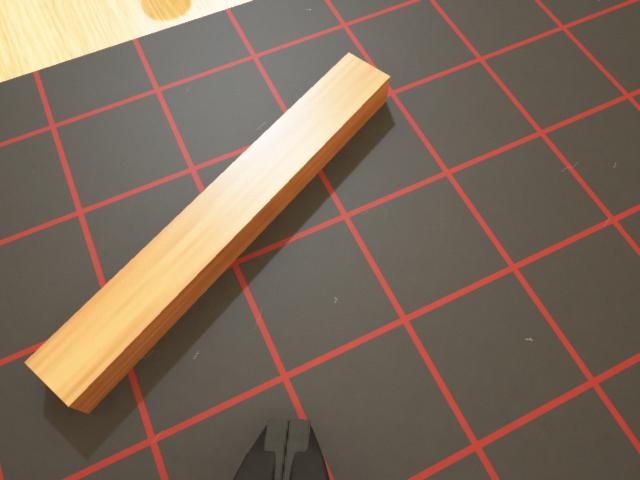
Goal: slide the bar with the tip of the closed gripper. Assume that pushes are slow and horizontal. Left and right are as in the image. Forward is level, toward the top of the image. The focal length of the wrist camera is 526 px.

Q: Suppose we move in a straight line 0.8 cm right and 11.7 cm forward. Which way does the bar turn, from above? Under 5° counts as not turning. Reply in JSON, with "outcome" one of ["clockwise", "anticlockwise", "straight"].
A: {"outcome": "anticlockwise"}
